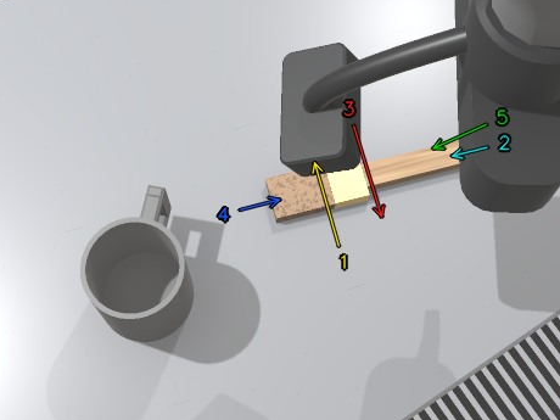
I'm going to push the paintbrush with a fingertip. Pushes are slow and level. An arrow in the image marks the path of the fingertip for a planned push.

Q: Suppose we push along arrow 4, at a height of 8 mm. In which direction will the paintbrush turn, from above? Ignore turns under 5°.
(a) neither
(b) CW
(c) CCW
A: a

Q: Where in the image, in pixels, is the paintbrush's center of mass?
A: (359, 178)
